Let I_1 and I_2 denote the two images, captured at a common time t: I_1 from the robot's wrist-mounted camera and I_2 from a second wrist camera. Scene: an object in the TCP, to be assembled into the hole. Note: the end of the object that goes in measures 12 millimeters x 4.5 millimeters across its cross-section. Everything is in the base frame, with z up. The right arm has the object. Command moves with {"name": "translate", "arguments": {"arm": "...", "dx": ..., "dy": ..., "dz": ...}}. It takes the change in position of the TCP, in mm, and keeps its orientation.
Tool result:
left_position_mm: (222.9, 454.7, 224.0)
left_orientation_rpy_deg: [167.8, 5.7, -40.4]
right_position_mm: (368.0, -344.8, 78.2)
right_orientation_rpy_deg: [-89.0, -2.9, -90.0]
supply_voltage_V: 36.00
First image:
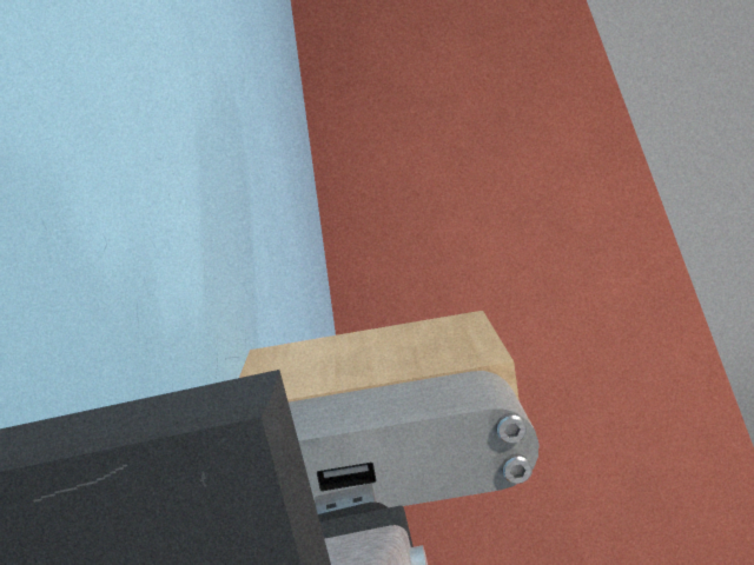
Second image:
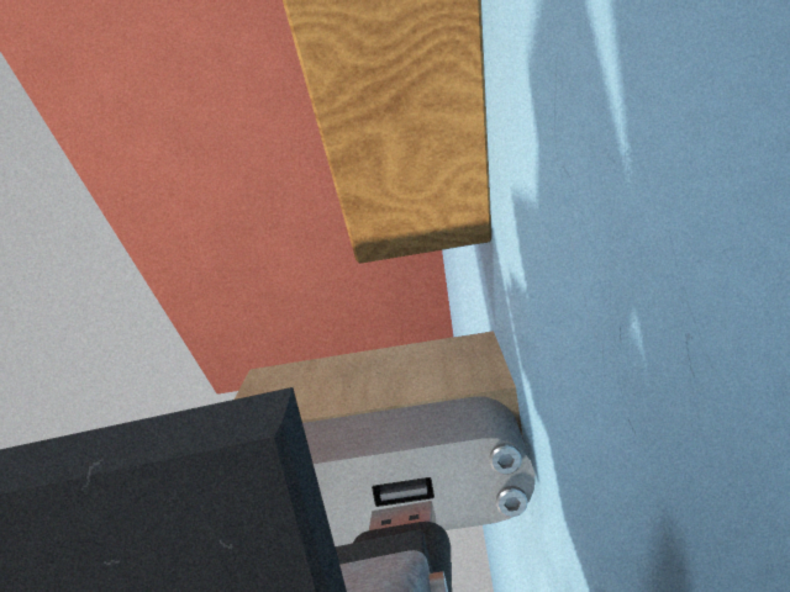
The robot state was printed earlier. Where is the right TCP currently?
(368.0, -344.8, 78.2)
